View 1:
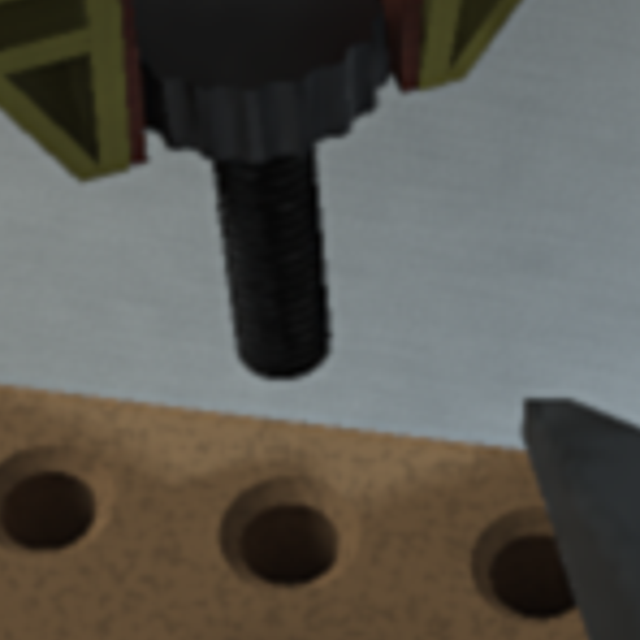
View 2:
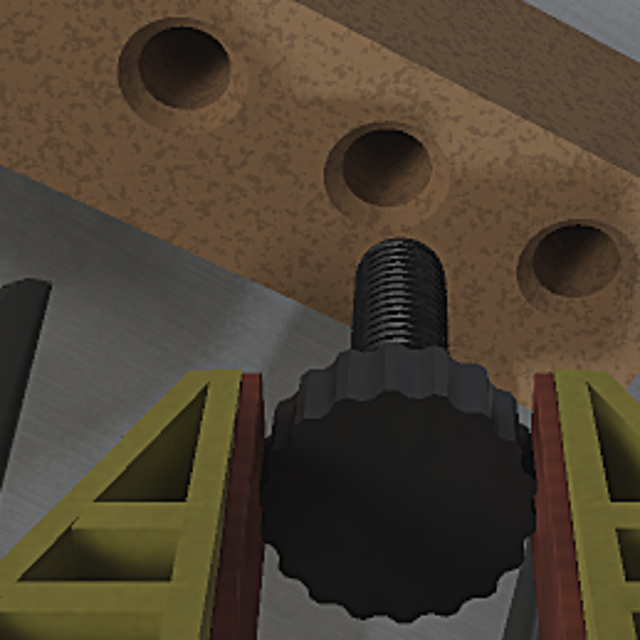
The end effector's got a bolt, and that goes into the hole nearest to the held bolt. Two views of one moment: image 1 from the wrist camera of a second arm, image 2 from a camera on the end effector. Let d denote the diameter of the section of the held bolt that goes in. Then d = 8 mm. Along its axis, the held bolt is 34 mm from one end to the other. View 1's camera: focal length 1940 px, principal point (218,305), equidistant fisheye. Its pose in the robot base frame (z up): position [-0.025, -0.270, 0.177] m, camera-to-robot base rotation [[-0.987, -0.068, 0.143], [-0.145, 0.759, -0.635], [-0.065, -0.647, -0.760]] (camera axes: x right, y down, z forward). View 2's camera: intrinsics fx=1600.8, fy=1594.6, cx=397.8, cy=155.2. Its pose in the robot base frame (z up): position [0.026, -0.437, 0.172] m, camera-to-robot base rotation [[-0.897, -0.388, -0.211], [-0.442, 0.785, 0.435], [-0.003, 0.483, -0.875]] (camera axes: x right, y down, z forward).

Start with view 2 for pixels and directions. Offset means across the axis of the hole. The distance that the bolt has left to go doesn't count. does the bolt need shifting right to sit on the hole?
no
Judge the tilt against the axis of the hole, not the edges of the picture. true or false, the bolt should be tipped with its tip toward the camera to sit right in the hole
true
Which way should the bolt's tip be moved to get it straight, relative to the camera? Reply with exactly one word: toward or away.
toward
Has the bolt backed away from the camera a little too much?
No
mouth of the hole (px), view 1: (289,533)
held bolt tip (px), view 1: (284,348)
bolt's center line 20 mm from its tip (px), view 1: (264,161)
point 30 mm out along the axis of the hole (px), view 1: (275,318)
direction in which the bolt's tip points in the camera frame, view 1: [0.10, 0.71, 0.70]
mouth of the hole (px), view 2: (386,177)
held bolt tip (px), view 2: (400,275)
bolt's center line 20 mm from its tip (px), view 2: (399,398)
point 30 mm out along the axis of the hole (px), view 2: (383,353)
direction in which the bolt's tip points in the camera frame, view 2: [0.01, -0.40, 0.92]
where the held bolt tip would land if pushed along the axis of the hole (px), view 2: (400,152)
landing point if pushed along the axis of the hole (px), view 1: (293,504)
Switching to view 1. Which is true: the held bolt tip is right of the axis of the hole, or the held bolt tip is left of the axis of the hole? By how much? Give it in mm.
0.6 mm right
